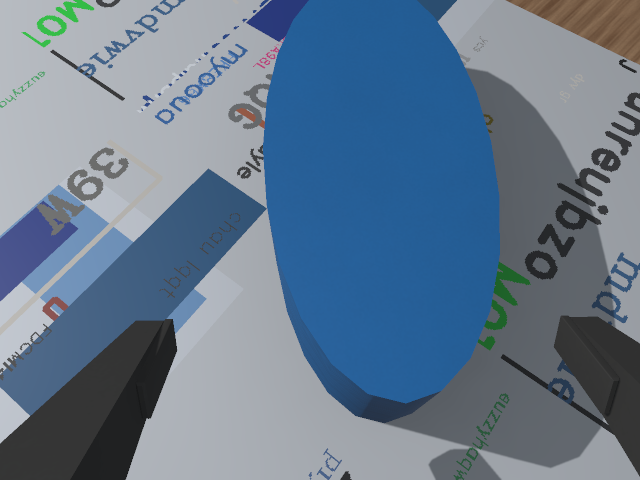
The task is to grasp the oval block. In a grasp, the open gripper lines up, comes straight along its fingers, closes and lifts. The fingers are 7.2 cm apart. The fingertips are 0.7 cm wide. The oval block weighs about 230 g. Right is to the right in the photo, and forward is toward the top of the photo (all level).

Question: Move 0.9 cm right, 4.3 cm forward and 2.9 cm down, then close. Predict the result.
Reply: It's held firmly, and lifts cleanly.
